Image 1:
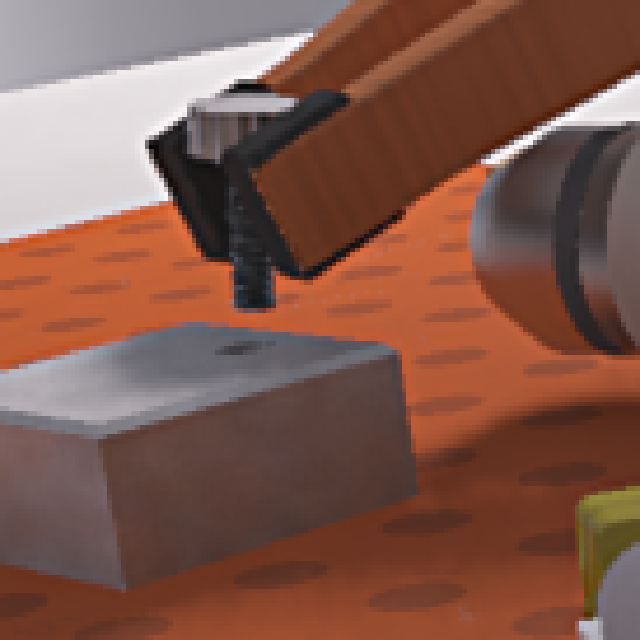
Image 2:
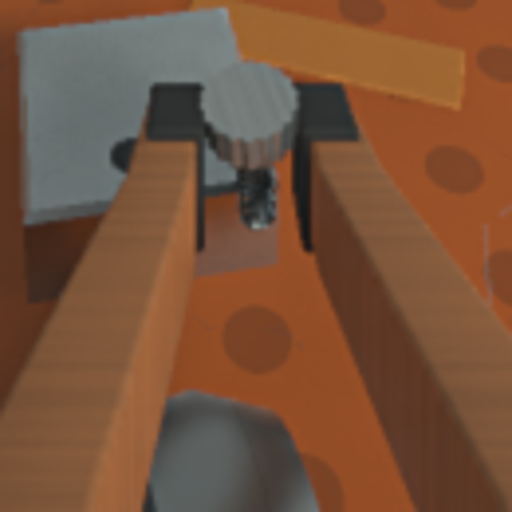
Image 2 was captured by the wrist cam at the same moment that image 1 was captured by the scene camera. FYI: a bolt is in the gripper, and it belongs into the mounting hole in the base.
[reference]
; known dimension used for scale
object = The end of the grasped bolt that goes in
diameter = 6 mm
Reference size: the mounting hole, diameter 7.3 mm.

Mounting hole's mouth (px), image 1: (245, 347)
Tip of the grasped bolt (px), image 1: (254, 308)
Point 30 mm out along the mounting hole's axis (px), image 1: (204, 93)
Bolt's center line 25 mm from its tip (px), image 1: (244, 107)
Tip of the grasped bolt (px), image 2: (257, 214)
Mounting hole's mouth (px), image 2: (130, 155)
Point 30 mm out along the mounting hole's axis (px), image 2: (128, 10)
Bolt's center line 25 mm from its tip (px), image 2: (249, 101)
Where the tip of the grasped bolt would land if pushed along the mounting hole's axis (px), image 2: (257, 216)
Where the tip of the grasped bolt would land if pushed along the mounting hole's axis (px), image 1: (254, 311)

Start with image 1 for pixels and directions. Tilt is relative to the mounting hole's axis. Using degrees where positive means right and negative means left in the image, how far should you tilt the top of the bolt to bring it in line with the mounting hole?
-6.6°

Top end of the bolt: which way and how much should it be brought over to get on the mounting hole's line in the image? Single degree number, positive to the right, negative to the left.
-6.6°

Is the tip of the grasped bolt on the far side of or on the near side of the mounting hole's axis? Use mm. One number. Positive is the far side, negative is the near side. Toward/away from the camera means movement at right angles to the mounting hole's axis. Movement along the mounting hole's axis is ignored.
+23.7

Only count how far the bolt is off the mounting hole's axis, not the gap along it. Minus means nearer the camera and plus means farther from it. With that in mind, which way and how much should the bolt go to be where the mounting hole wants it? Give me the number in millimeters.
-23.7 mm

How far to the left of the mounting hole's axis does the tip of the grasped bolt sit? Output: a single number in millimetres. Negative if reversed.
-1.9

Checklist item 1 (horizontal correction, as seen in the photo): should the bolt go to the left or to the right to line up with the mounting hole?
Left

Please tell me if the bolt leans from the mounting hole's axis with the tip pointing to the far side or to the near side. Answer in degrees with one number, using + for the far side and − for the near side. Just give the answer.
+2.6

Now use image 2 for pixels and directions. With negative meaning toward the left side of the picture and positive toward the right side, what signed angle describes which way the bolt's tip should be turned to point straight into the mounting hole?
-5.0°

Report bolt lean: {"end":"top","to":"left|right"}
{"end":"top","to":"left"}
